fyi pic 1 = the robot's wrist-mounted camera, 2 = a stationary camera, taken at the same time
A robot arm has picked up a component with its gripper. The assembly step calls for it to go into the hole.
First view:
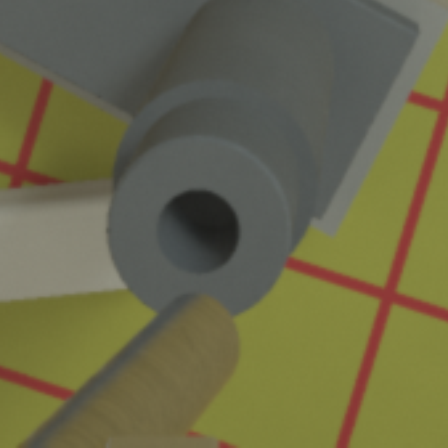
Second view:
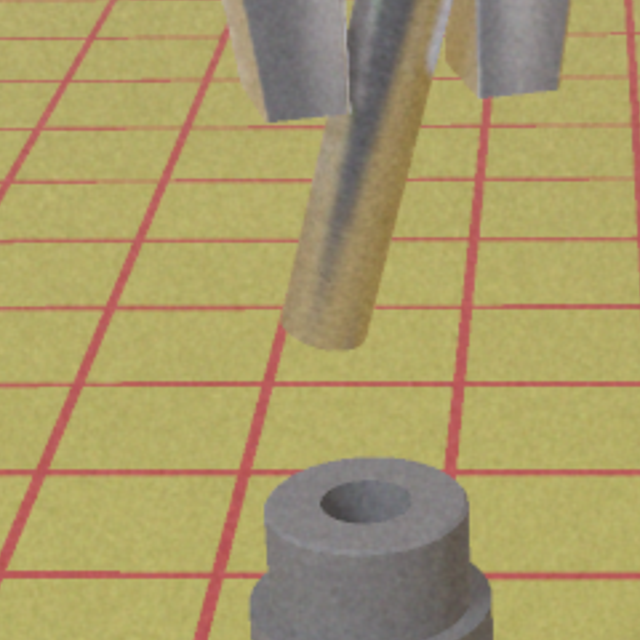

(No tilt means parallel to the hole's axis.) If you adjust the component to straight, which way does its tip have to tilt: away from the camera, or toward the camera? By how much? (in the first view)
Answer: Toward the camera, 5 degrees
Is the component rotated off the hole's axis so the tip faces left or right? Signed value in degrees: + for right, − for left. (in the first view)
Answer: +15
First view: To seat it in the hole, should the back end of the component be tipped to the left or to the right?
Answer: right
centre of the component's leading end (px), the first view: [196, 343]
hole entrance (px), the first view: [198, 231]
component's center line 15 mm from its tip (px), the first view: [114, 433]
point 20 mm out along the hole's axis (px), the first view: [155, 355]
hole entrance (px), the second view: [366, 501]
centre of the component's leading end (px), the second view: [323, 327]
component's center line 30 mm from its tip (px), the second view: [398, 19]
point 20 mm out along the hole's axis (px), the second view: [357, 303]
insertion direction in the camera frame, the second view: [0.02, 0.88, 0.48]
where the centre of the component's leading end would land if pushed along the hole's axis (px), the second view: [333, 505]
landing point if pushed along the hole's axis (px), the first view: [228, 233]
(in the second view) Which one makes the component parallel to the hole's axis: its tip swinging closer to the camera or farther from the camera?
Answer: closer
